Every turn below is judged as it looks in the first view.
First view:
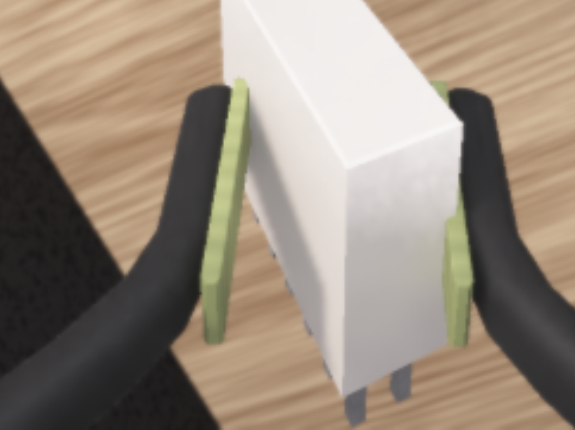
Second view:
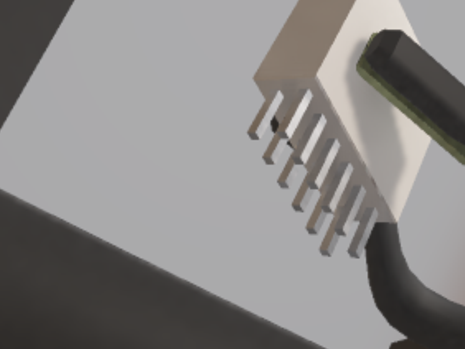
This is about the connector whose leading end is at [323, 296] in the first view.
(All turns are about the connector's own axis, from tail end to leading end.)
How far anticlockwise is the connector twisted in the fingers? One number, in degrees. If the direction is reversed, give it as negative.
27

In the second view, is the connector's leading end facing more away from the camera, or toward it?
toward

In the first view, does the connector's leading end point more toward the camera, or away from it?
away
